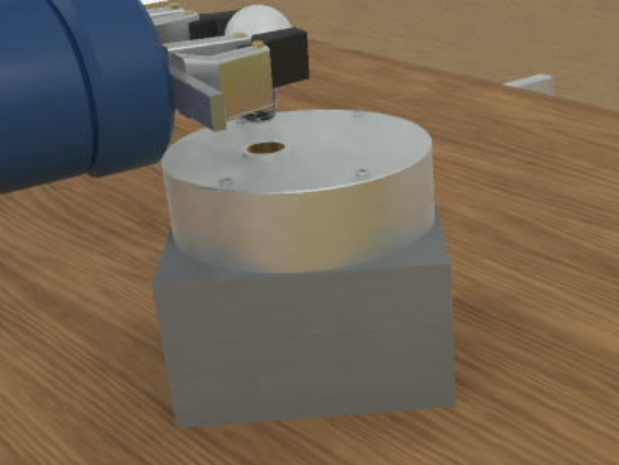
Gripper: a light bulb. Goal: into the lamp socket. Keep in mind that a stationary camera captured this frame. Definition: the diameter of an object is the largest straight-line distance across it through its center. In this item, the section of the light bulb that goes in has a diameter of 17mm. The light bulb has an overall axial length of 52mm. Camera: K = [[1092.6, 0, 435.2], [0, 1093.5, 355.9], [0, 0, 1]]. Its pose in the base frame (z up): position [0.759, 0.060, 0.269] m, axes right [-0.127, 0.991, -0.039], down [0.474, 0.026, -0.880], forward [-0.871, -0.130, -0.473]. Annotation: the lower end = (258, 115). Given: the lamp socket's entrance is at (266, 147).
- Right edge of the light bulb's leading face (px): (274, 115)
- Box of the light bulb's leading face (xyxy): [241, 106, 274, 123]
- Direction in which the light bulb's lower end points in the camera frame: [-0.13, 0.75, 0.65]
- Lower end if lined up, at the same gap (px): (262, 115)
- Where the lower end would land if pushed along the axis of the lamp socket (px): (261, 147)
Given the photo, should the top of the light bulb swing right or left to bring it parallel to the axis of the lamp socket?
Left
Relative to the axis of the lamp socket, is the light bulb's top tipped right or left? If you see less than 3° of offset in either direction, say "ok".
Right
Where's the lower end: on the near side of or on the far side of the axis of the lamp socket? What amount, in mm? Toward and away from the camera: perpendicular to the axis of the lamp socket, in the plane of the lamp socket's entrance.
Can't tell exactly from this view: somewhere between 0.0 mm and 10.0 mm to the far side. A closer look or another angle would help.
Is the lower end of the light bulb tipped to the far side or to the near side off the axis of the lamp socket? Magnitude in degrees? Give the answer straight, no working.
14° to the far side
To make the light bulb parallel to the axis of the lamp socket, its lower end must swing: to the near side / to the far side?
Near side
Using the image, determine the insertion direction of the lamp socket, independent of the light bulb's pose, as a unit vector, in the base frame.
[0.00, 0.00, -1.00]
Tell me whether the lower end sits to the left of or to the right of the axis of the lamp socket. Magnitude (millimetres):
1.9 mm left
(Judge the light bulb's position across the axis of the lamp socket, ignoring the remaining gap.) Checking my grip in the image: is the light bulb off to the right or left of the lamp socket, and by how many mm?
Left, 1.9 mm
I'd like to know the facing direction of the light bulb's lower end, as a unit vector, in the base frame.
[-0.20, -0.19, -0.96]
